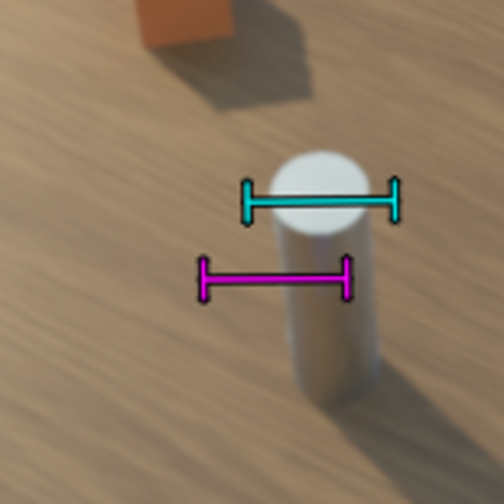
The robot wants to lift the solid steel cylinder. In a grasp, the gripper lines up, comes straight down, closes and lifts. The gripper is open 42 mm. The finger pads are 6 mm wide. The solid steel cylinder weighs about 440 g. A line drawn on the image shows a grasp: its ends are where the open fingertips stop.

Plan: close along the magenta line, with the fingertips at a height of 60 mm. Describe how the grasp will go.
A finger hits the solid steel cylinder on the way in.
